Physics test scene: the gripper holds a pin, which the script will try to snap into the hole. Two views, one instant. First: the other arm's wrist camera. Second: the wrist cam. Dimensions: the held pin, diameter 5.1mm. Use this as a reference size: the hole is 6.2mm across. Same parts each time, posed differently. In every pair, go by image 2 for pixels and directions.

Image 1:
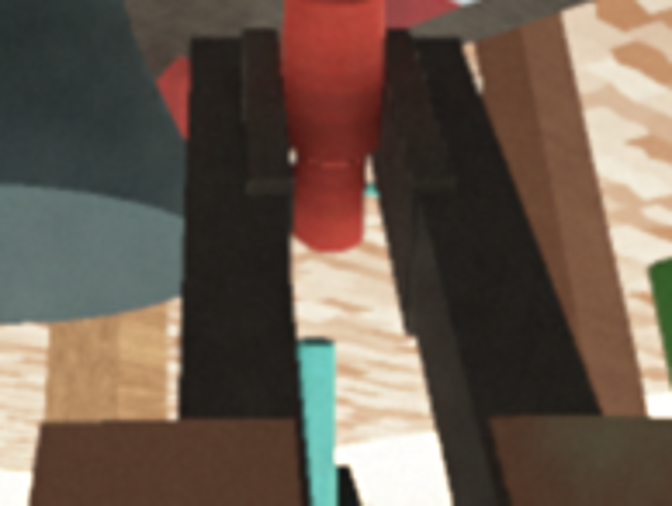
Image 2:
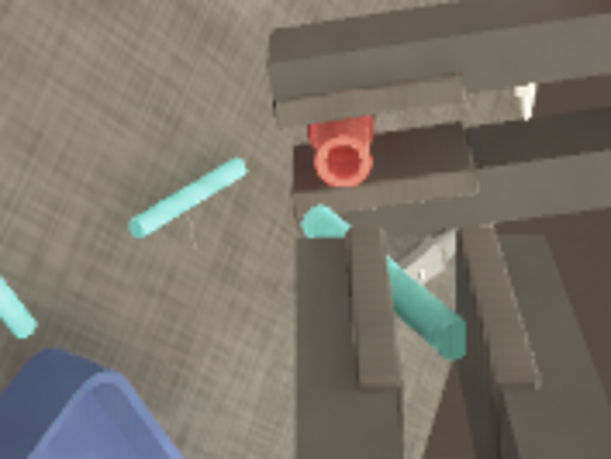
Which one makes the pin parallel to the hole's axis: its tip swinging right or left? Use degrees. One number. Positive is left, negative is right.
-25
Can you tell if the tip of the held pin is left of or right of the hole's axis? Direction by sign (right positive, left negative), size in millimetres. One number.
-4.6
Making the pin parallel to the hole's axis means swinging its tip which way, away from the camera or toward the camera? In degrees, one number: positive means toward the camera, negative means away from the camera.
4
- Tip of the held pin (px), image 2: (317, 221)
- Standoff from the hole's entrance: 20.0 mm

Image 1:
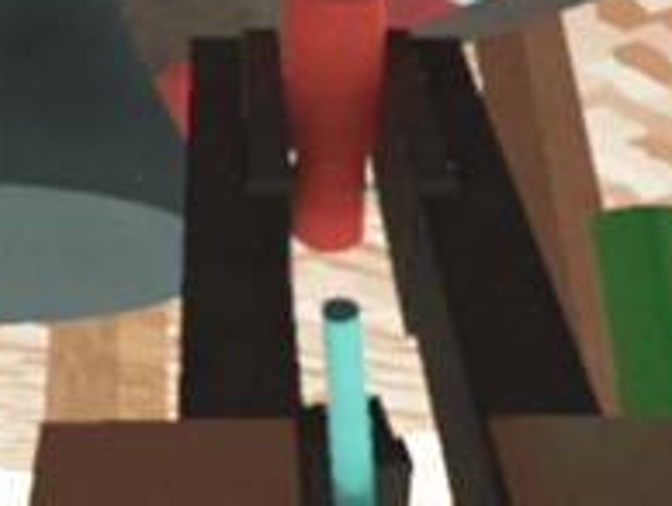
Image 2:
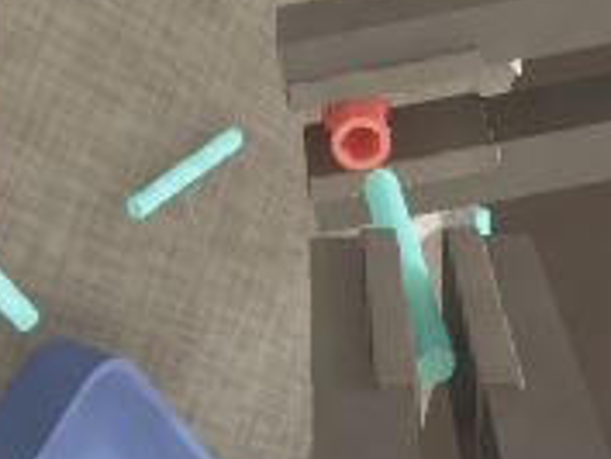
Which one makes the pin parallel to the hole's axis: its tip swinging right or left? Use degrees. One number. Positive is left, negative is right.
-3
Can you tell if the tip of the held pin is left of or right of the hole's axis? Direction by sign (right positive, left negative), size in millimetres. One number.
1.6
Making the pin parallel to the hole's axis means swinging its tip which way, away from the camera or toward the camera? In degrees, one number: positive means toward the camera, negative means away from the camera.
-5
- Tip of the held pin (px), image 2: (379, 183)
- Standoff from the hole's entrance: 10.3 mm

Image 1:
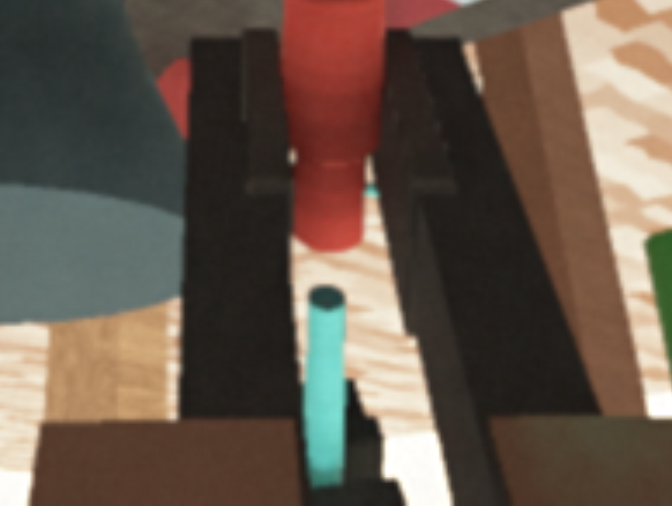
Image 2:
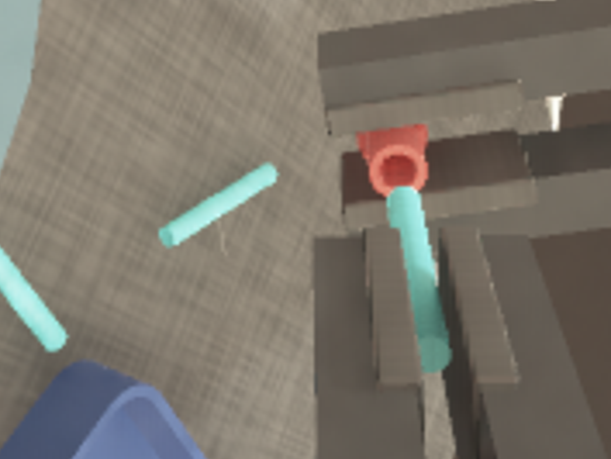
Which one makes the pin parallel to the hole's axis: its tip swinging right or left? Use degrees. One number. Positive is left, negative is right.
0
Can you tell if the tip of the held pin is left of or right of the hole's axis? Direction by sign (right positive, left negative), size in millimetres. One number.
0.0
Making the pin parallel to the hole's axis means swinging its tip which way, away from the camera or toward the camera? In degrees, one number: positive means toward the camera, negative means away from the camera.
0
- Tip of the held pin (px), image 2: (403, 200)
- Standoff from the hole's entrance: 9.7 mm

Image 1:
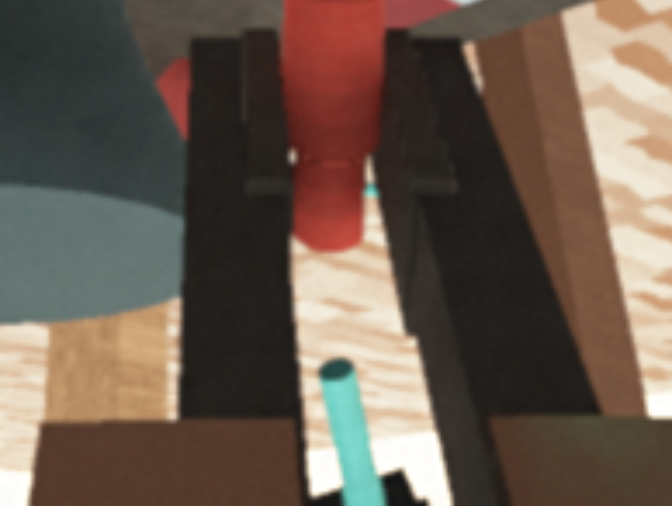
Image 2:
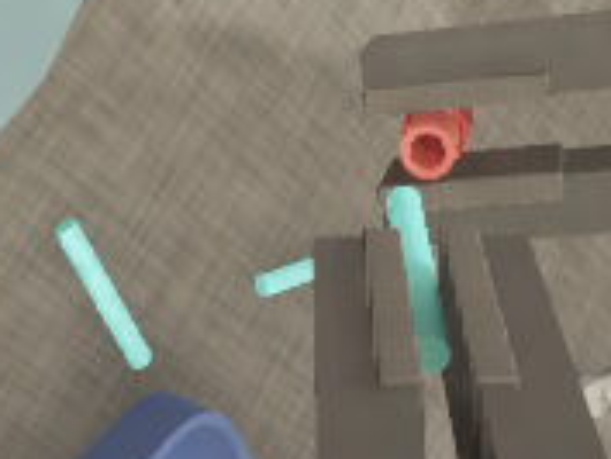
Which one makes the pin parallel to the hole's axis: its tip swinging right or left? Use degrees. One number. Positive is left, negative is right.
-14
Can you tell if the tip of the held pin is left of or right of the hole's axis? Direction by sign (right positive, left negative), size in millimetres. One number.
-0.8
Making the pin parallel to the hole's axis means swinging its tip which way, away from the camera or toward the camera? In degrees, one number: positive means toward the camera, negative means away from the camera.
-7
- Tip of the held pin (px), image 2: (403, 200)
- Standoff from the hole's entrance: 21.9 mm
